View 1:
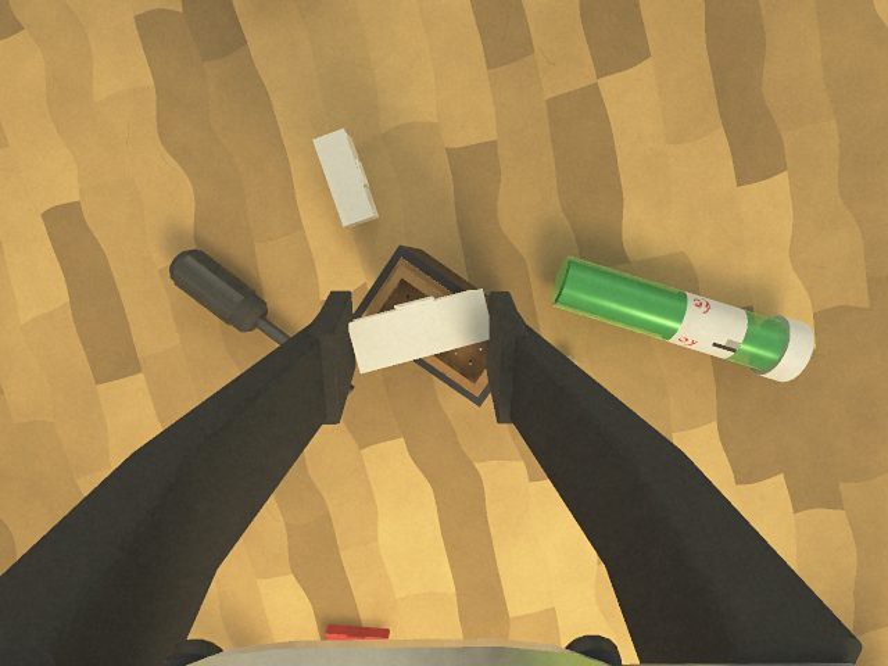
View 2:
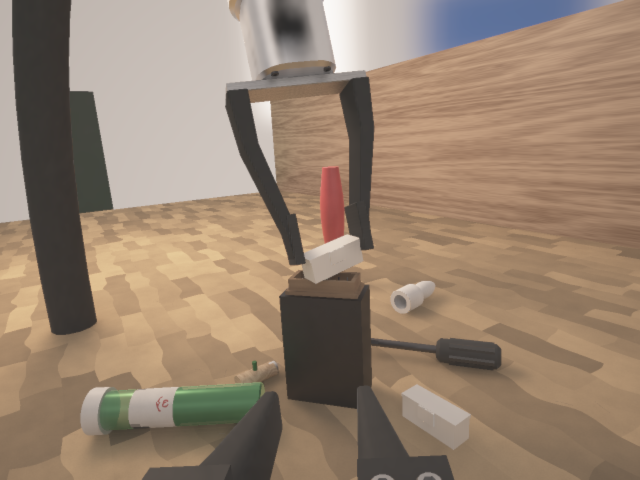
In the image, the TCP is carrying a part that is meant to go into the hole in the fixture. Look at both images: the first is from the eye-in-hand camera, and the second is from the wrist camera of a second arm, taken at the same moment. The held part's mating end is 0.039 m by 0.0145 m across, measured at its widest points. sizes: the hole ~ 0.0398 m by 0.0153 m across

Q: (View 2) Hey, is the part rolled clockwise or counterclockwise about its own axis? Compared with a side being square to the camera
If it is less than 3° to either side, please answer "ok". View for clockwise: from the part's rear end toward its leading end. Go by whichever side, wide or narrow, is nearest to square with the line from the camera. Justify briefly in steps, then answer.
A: Across its leading end, its midline runs from [310, 281] to [357, 259]
Square to the camera, that would run from [306, 275] to [362, 263]
So it's rolled about 30° counterclockwise
Answer: counterclockwise

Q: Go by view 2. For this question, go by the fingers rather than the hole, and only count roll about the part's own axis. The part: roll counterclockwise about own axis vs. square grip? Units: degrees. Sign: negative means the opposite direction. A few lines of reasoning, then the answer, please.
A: Across its leading end, its midline runs from [310, 281] to [357, 259]
Square in the fingers, that would run from [307, 278] to [360, 261]
So it's rolled about 14° counterclockwise
Answer: +14

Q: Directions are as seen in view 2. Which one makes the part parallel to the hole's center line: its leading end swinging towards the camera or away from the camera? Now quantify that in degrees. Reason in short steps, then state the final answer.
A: If it were straight, the part would be seen about 72° from end-on
It's seen about 66° from end-on
Its rear end leans 72 - 66 = 6° towards the camera, so its leading end points away from the camera
Answer: 6° towards

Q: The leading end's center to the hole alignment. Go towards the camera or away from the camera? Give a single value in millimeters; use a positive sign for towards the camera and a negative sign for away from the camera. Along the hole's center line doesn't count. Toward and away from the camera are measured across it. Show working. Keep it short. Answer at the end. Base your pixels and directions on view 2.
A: Leading end at [334, 269], hole at [324, 275]
Gap along the axis ≈ 3.9 mm
Pushed straight in, it lands at [334, 275]
Its miss has a component of 0.0 px away from the camera
Scale that way ≈ 0.48 px/mm
Offset = 0.0 / 0.48 = 0.0 mm
Answer: 0.0

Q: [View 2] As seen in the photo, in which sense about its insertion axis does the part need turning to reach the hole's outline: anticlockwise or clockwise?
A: clockwise
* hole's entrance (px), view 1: [438, 331]
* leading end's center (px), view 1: [417, 326]
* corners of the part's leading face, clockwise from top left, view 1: [352, 320], [470, 289], [480, 332], [364, 363]
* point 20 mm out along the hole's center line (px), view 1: [434, 340]
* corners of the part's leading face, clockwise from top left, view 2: [304, 278], [350, 256], [363, 261], [316, 284]
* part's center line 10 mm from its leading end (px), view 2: [331, 256]
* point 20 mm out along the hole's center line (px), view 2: [323, 247]
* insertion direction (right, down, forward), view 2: [0.05, 0.97, 0.24]
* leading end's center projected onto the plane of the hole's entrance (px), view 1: [418, 325]
